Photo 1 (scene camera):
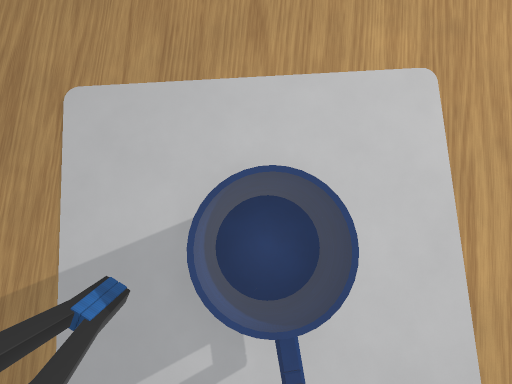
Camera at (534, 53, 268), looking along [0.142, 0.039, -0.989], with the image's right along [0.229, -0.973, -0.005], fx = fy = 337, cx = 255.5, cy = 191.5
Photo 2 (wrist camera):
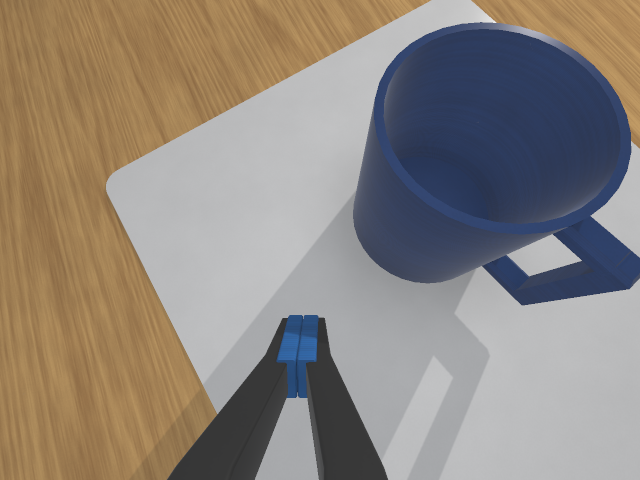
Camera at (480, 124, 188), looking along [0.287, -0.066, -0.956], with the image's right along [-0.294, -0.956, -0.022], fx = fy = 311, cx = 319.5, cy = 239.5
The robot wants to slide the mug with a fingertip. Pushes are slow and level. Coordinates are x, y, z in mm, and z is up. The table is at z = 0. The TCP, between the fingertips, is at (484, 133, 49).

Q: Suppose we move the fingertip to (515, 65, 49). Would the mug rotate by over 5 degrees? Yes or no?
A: No

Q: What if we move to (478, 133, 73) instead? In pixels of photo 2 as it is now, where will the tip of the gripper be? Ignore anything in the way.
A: (303, 346)

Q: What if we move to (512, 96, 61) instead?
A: (369, 238)

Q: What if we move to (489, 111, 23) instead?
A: (347, 308)

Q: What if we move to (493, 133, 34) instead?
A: (301, 314)
